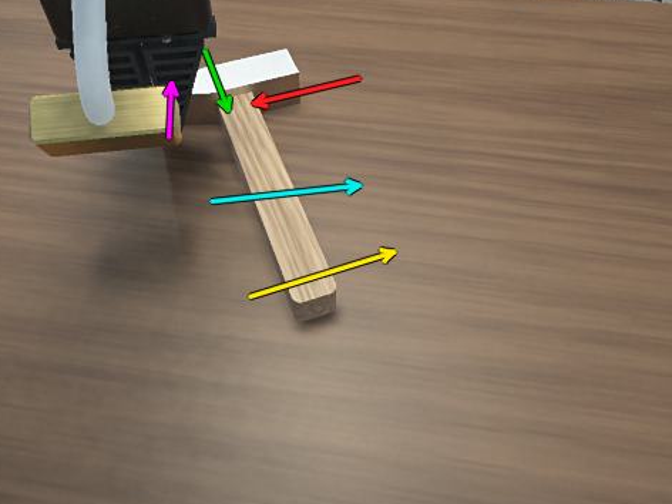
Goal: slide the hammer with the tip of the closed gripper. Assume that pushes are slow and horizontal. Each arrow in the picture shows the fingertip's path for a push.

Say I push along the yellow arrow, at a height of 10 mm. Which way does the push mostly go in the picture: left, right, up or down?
right

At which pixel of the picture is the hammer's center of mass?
(238, 99)

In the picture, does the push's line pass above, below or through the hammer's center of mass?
Below it

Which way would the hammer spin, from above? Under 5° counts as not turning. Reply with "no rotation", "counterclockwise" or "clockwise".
counterclockwise
